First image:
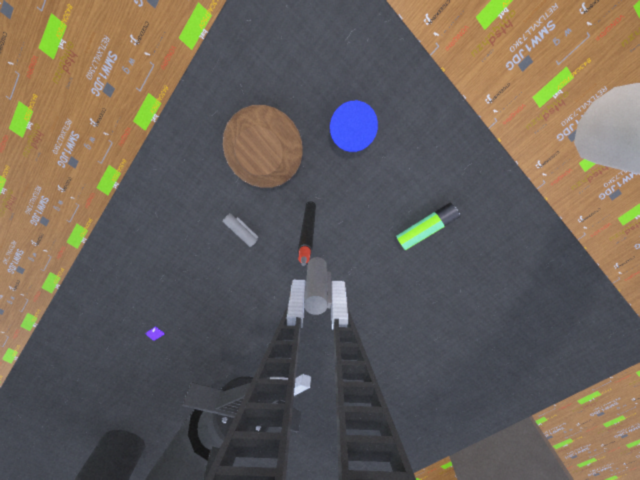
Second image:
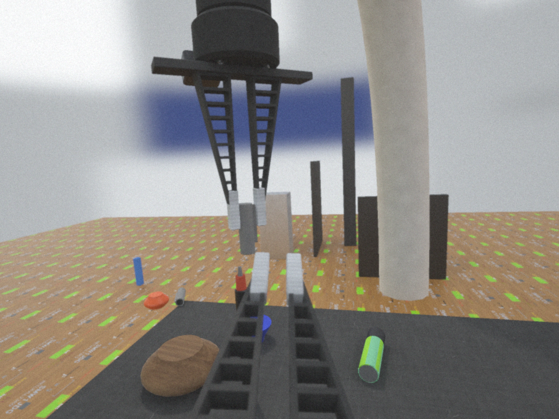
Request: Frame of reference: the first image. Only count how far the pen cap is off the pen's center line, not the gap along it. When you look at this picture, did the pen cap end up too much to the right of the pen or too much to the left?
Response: right
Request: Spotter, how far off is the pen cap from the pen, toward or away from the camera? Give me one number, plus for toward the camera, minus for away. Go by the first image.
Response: +5.4 mm
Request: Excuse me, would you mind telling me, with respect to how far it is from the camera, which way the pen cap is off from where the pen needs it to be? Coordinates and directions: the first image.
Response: Too near the camera
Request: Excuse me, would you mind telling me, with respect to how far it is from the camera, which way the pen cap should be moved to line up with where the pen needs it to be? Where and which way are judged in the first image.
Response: Farther from the camera
